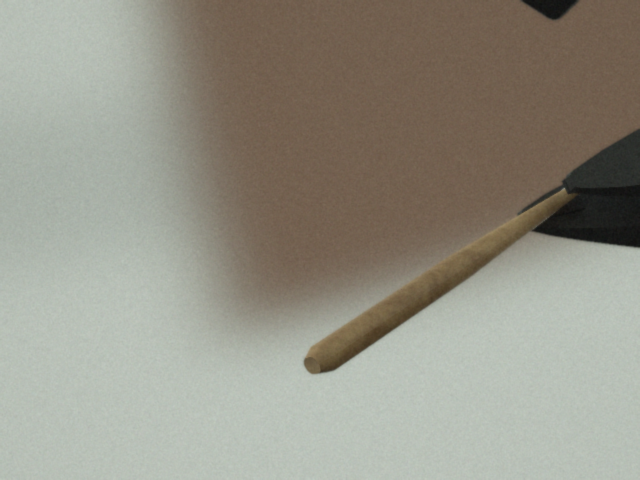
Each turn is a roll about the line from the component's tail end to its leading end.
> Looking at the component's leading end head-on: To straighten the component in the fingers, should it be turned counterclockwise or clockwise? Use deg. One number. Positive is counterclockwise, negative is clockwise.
+12.1

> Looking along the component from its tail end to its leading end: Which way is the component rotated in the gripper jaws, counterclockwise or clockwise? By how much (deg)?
Counterclockwise, 12.1 deg

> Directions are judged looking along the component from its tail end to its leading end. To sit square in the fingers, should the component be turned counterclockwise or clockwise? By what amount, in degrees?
Clockwise, 12.1 deg

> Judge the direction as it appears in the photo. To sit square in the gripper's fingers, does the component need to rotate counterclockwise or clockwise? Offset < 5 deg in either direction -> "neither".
Counterclockwise
